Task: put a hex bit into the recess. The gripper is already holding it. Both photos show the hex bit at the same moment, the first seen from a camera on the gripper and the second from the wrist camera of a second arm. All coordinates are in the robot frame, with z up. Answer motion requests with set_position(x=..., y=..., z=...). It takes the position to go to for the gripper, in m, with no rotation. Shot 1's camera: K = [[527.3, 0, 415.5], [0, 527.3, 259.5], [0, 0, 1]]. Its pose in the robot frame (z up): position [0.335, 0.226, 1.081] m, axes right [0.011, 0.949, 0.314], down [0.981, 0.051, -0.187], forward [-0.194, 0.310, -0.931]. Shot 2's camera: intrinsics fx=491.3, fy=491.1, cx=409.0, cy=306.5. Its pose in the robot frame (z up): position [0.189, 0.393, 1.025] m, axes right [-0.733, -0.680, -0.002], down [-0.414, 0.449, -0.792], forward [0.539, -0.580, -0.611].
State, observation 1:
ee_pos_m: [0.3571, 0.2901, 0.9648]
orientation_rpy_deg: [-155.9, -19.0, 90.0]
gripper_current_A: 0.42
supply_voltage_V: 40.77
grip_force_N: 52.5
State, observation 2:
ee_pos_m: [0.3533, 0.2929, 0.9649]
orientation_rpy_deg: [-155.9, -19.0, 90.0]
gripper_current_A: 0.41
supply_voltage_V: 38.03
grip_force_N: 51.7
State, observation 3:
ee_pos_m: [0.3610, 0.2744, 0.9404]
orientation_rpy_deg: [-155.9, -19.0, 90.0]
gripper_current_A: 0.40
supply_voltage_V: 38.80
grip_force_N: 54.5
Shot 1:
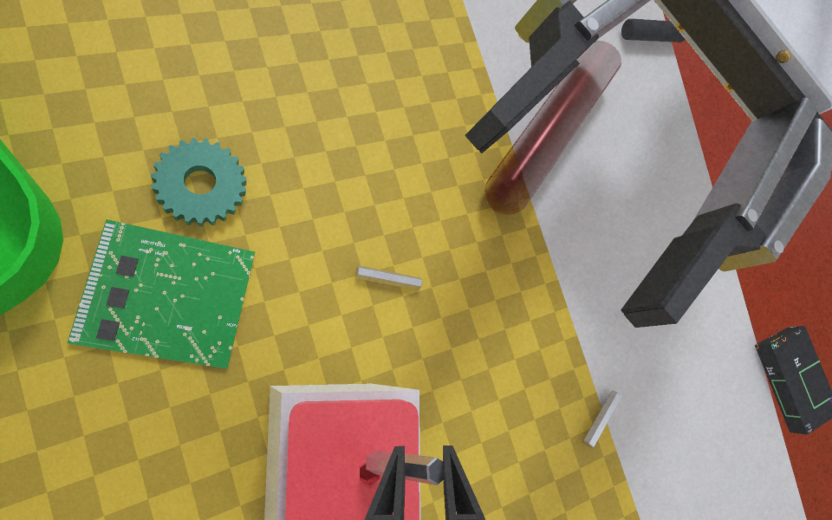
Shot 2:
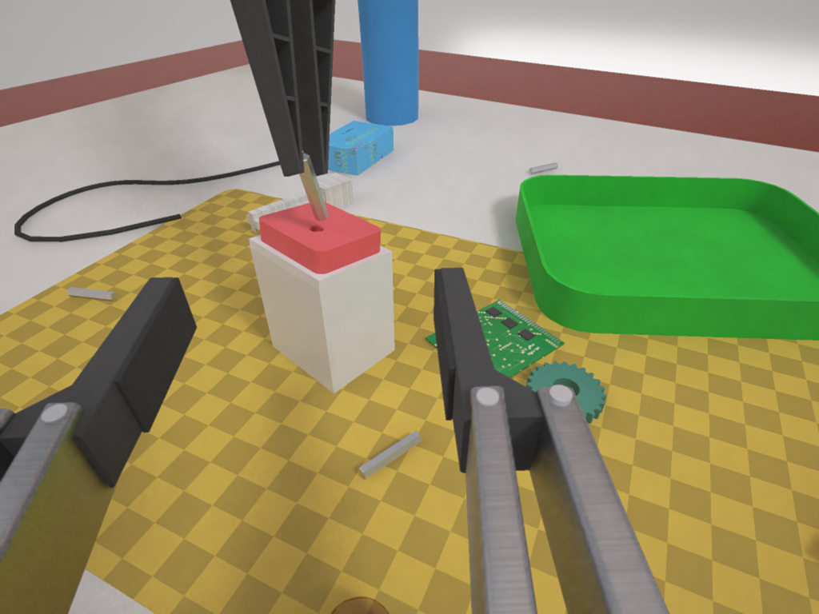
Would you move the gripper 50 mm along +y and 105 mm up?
set_position(x=0.3610, y=0.3244, z=1.0454)
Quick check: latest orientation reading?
[-155.9, -19.0, 90.0]
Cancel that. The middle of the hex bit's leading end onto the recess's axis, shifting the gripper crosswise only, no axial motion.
set_position(x=0.3658, y=0.2741, z=0.9404)
